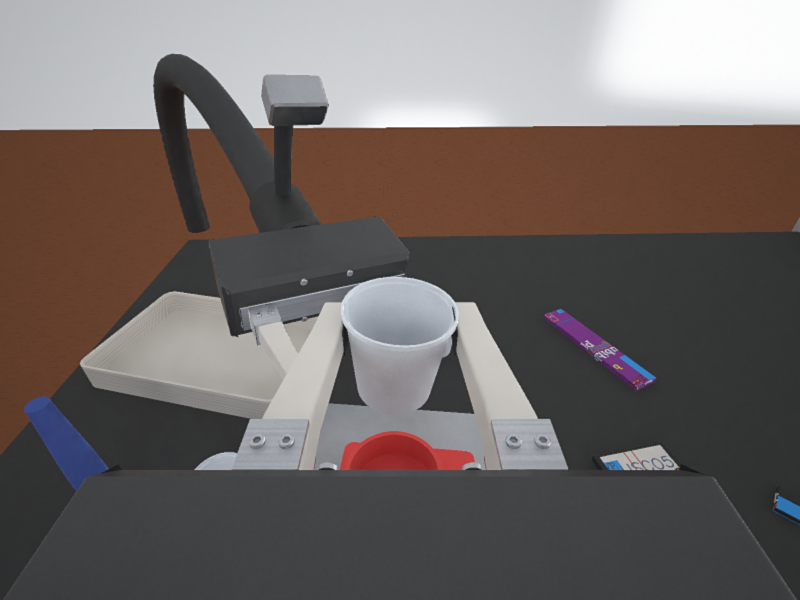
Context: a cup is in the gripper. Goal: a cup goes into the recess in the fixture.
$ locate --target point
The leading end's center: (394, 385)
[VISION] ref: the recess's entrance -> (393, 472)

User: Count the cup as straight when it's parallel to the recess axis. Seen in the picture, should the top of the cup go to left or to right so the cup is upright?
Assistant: left
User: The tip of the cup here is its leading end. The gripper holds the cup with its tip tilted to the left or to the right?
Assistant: The tip is tilted to the left.
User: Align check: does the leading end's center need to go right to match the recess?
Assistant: no
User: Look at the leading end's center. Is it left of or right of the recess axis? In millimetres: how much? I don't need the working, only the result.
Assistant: right, 0.8 mm
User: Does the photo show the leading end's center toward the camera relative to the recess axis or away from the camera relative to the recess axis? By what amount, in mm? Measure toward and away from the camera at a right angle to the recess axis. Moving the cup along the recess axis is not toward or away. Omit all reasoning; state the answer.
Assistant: away, 7.9 mm
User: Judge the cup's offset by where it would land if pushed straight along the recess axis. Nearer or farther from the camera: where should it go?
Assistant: nearer
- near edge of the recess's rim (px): (394, 517)
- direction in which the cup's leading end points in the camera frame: [-0.06, 0.82, 0.57]
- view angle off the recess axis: 33 deg
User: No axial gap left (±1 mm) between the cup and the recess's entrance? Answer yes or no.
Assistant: no
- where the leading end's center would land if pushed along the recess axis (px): (394, 459)
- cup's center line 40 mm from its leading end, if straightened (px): (393, 316)
